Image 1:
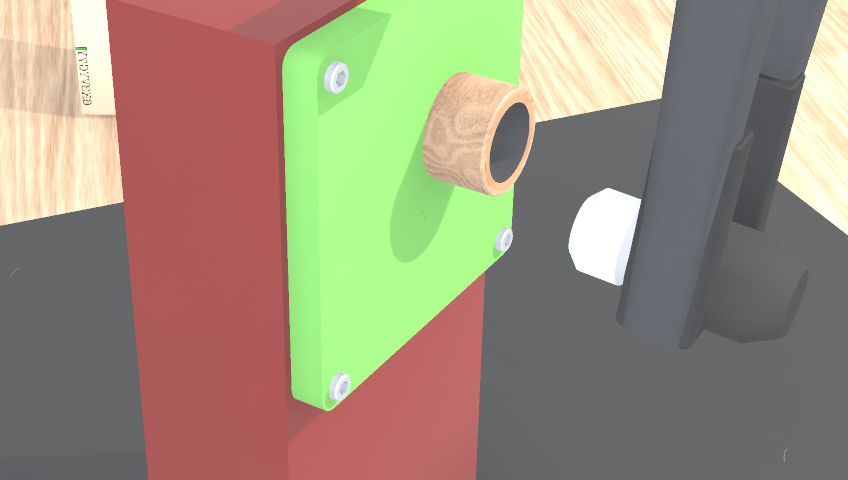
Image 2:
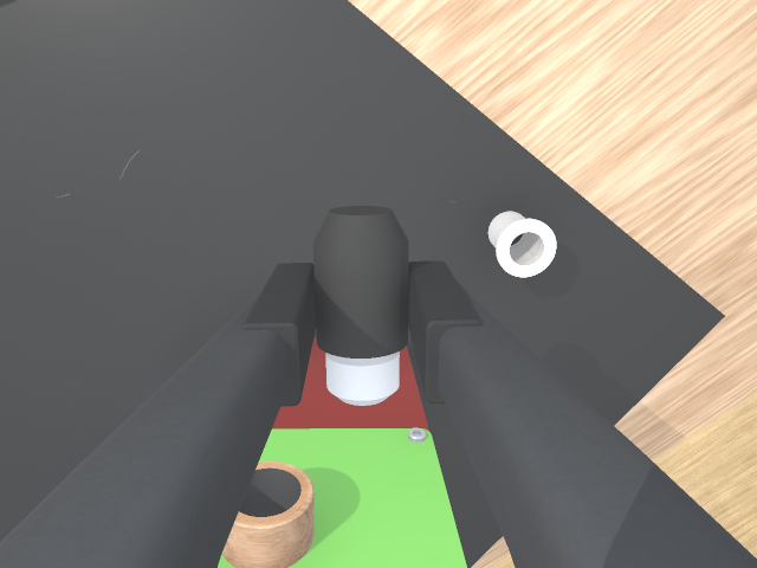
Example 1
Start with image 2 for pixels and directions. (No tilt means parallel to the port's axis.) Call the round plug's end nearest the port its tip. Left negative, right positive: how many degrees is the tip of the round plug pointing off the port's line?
2°
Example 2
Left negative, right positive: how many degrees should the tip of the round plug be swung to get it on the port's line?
-2°
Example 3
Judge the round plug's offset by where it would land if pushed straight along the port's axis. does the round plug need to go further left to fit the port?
yes
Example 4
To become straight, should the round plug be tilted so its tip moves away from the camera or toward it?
It should be tilted so its tip moves away from the camera.
